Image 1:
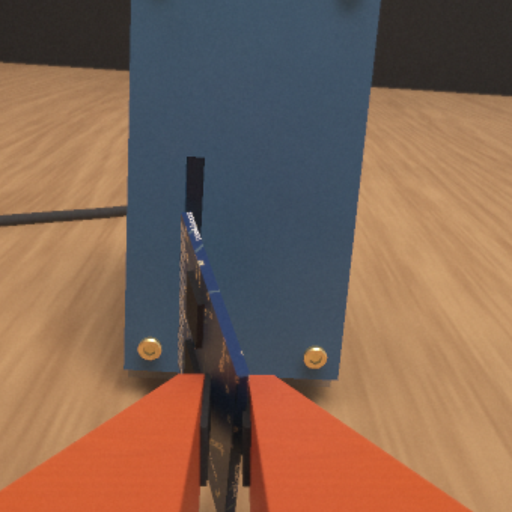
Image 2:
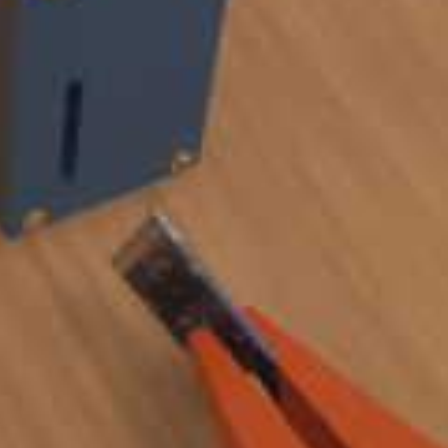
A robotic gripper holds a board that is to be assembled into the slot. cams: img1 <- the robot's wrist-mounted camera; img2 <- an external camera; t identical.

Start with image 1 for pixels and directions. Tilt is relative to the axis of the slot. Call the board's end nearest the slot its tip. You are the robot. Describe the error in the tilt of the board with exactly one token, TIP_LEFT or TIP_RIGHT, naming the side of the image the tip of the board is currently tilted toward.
TIP_LEFT
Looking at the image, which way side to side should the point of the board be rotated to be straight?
Right
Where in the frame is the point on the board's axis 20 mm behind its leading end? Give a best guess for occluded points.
(210, 380)
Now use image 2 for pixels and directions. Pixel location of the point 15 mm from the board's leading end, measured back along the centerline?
(181, 296)
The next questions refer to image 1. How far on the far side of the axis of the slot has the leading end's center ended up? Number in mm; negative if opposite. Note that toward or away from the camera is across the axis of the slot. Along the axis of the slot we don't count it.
0.9
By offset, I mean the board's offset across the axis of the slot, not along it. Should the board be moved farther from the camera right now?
No
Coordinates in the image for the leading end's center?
(183, 293)
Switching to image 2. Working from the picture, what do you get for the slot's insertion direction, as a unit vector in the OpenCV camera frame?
[-0.47, -0.74, 0.49]
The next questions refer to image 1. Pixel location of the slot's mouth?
(191, 244)
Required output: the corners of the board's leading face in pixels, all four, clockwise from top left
(180, 212), (190, 211), (186, 363), (177, 364)
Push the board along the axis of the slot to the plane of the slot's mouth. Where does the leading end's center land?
(191, 248)
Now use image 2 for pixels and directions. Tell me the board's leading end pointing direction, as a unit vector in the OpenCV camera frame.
[-0.64, -0.77, 0.09]
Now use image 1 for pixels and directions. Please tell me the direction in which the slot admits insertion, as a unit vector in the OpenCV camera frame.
[-0.01, -0.29, 0.96]
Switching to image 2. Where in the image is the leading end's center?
(132, 236)
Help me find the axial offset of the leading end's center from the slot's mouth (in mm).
25.9
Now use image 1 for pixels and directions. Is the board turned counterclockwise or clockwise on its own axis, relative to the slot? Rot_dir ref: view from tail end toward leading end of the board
counterclockwise
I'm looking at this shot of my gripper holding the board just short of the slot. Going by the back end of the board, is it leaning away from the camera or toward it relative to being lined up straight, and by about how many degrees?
Away from the camera, 18°
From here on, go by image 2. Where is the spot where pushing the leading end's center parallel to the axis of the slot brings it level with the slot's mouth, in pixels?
(70, 139)
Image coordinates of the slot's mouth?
(70, 137)
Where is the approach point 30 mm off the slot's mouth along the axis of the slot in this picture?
(142, 250)
